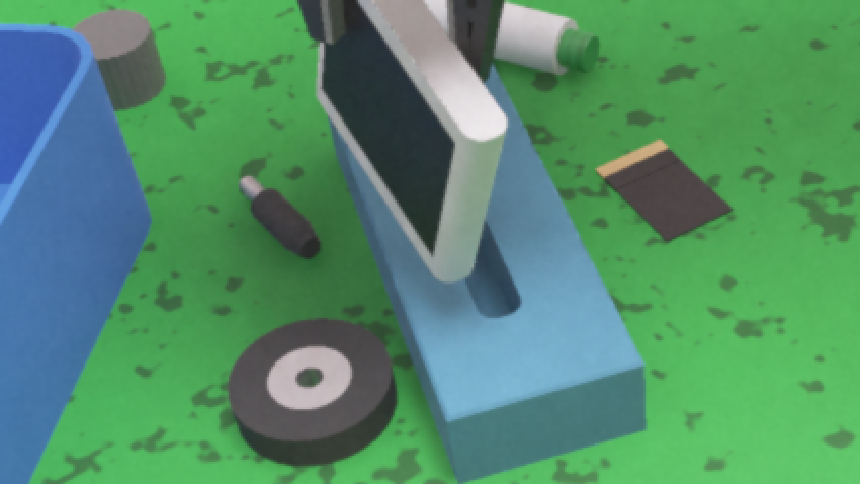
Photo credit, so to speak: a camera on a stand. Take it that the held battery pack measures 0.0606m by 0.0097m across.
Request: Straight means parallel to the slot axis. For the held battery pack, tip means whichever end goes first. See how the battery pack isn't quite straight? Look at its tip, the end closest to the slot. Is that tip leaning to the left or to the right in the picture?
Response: Left
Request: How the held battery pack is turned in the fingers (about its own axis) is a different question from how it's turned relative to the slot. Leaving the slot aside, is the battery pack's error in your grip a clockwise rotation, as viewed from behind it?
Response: Yes
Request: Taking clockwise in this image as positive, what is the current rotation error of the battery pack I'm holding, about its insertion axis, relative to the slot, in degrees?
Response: -14.9°
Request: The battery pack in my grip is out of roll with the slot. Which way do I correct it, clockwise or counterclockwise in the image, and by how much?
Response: Clockwise, by 14.9°.
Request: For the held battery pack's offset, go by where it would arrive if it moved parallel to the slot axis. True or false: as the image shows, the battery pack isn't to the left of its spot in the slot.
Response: False
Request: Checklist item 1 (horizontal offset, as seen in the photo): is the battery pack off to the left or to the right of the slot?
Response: Left
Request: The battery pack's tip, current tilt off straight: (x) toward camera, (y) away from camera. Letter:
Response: y
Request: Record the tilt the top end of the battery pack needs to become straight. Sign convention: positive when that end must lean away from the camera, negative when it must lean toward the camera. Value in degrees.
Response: 14.3°
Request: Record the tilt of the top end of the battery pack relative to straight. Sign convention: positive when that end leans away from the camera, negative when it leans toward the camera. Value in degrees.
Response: -14.3°
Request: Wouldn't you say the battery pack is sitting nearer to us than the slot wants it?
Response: Yes
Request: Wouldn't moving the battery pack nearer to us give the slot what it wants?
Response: No
